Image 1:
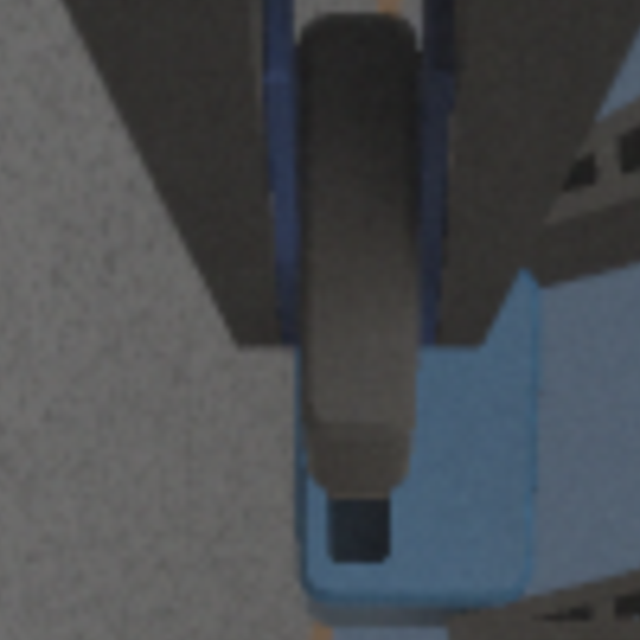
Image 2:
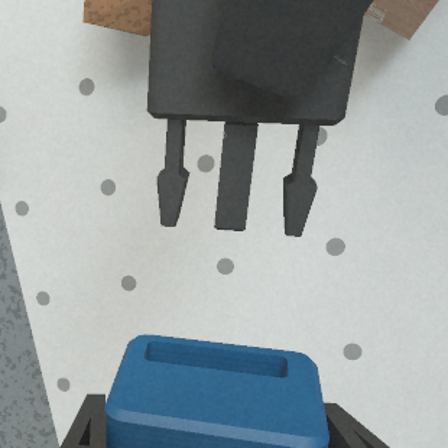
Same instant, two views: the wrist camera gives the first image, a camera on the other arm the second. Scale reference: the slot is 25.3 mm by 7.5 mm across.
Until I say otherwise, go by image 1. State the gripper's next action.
It's lined up and straight, so guide it straight in.
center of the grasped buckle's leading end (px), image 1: (358, 375)
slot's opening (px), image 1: (358, 443)
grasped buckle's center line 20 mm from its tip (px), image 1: (358, 305)
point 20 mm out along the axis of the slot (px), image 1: (358, 391)
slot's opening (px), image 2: (215, 358)
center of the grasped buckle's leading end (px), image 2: (230, 225)
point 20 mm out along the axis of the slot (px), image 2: (226, 255)
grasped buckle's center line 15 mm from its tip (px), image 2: (240, 131)
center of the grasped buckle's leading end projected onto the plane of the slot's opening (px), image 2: (215, 358)
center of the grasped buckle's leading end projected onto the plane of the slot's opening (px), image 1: (358, 443)
